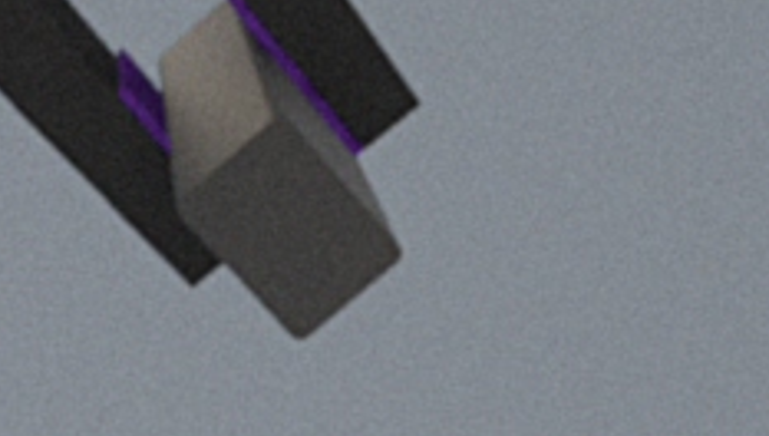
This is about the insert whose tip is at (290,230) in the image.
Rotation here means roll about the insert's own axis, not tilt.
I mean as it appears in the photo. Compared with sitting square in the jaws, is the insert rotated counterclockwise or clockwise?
counterclockwise
